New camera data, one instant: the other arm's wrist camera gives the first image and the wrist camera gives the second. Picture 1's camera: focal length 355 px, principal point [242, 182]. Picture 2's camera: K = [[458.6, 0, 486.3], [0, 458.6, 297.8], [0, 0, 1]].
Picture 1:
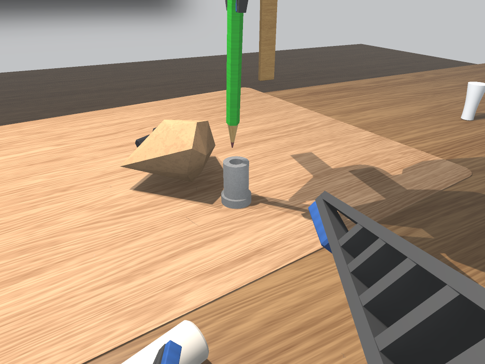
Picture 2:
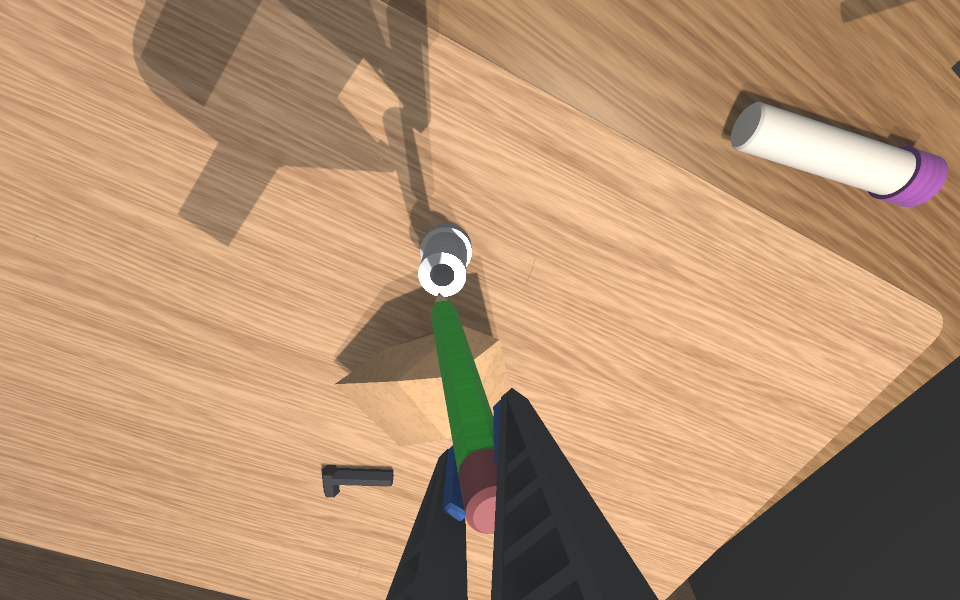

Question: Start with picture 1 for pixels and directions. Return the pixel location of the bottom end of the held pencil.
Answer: [232, 147]
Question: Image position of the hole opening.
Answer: [236, 161]
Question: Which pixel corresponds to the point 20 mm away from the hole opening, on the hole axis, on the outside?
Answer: [235, 135]
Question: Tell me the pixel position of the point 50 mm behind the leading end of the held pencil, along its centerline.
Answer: [233, 79]
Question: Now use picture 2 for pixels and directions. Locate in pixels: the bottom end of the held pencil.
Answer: [439, 294]
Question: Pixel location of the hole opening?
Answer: [442, 275]
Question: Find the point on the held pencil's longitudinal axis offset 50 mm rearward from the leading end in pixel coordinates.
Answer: [453, 349]
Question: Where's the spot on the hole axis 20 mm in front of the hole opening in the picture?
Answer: [438, 297]
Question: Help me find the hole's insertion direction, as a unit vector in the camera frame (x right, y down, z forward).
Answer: [-0.03, -0.43, 0.90]
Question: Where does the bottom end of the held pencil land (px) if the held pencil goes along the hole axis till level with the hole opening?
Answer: [440, 283]
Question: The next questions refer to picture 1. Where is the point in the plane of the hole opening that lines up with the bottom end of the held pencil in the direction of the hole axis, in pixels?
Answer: [232, 160]
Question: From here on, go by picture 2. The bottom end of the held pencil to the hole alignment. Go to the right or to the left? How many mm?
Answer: 0.0 mm
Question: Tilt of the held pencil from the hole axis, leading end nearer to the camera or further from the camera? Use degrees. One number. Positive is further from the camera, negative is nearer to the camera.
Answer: 9
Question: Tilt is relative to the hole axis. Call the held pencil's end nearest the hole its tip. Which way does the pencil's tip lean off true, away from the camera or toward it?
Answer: Away
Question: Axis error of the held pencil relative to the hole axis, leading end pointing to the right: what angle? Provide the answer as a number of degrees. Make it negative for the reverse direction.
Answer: -7
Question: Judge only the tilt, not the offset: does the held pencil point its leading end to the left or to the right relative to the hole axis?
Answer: left
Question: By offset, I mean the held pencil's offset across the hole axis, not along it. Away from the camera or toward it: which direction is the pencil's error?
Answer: Away from the camera.
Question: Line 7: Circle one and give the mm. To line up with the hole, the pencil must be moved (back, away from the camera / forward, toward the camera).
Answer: Forward, toward the camera, 3.5 mm
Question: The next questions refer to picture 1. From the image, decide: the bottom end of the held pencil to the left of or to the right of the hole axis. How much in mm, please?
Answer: left, 2.5 mm
